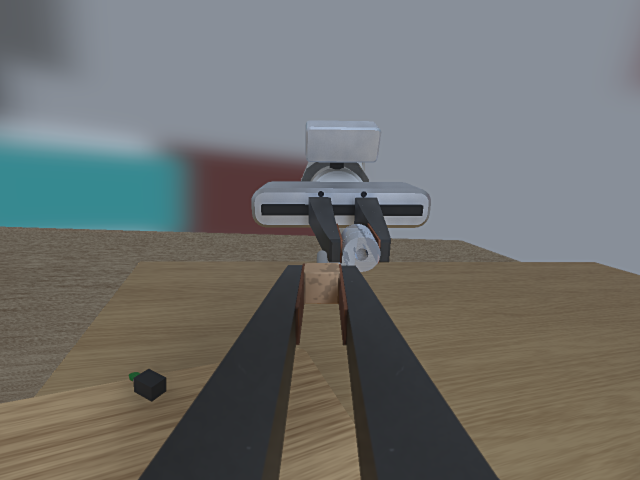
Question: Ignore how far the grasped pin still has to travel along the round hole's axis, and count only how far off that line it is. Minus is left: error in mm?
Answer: -17.8 mm
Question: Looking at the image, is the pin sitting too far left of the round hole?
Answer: Yes
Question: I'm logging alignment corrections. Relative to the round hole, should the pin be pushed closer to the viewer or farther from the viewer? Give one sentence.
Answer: It should be pushed farther from the viewer.
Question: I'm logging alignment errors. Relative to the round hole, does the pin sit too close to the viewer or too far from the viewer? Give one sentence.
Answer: It sits too close to the viewer.
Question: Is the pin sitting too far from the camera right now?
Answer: No
